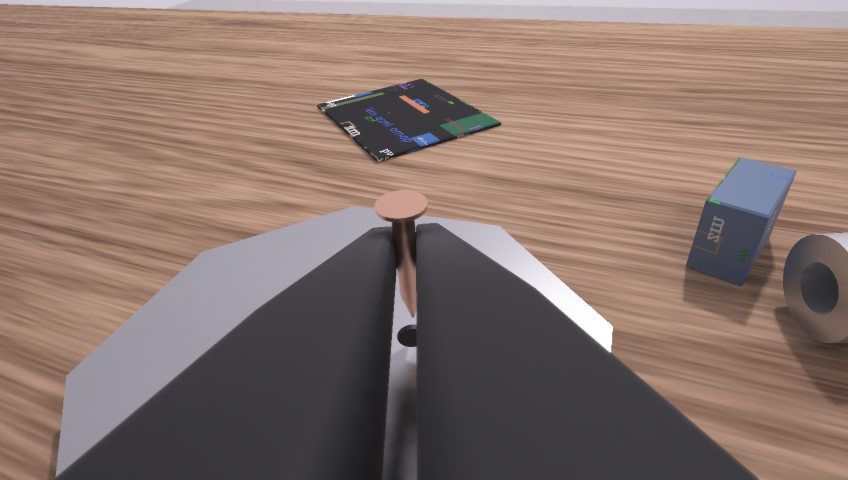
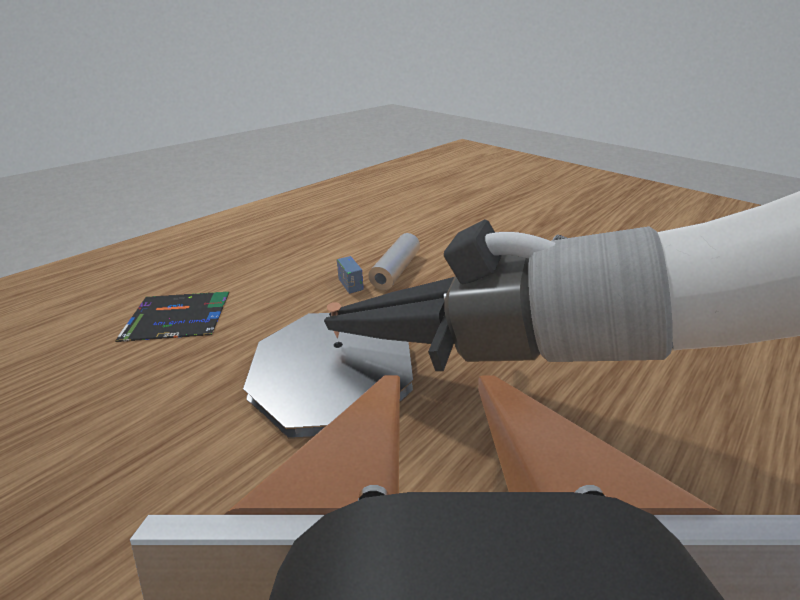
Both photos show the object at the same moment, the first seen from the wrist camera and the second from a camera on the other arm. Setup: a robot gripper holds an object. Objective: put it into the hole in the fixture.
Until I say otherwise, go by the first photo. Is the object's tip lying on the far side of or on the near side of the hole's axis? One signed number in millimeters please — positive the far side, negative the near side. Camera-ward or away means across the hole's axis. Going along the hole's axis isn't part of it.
+0.2
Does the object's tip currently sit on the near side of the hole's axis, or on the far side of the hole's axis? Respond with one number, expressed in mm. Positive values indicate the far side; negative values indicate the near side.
+0.2
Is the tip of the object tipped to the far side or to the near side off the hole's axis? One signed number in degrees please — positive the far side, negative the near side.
0
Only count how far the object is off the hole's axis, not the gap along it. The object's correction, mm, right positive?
-0.7 mm
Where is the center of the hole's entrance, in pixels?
[412, 335]
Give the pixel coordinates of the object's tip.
[413, 316]
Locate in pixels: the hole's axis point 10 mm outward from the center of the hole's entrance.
[409, 306]
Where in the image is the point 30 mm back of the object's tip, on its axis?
[402, 213]
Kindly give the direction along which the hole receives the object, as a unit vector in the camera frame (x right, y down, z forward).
[0.06, 0.80, 0.60]
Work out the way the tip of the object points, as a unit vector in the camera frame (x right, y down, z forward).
[0.06, 0.80, 0.60]
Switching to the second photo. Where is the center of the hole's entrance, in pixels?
[338, 344]
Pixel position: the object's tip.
[337, 338]
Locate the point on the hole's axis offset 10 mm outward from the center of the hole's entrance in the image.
[337, 335]
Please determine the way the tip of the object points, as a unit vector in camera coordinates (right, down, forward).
[0.00, 0.83, 0.56]
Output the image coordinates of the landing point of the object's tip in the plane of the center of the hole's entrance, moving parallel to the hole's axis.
[338, 344]
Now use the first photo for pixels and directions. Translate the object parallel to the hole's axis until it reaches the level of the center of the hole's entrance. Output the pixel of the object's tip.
[415, 334]
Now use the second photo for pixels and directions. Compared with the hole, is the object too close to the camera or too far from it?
Too far
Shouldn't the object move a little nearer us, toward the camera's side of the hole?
Yes
